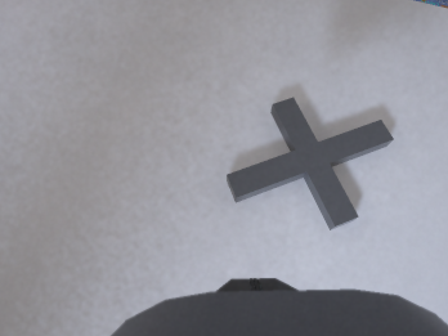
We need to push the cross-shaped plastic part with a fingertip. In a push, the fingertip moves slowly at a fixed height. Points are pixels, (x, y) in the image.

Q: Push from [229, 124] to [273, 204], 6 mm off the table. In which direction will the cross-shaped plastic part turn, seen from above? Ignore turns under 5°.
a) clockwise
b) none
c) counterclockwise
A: c
